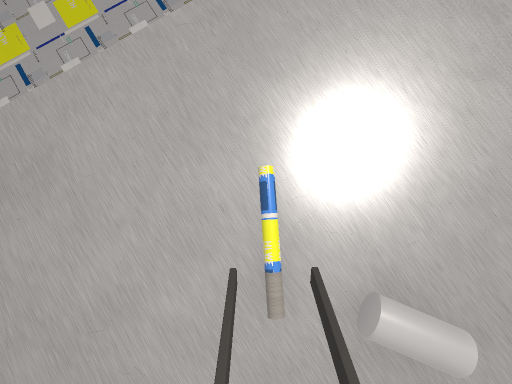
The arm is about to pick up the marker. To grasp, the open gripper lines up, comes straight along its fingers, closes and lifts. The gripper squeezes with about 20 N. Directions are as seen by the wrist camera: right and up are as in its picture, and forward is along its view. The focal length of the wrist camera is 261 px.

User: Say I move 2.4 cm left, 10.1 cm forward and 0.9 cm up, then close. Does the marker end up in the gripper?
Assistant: No

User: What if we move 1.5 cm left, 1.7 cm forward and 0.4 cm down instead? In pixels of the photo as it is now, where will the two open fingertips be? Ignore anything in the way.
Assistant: (215, 274) and (281, 273)

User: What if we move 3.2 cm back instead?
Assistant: (231, 299) and (325, 297)

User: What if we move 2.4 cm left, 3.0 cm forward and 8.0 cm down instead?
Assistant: (205, 379) and (266, 378)
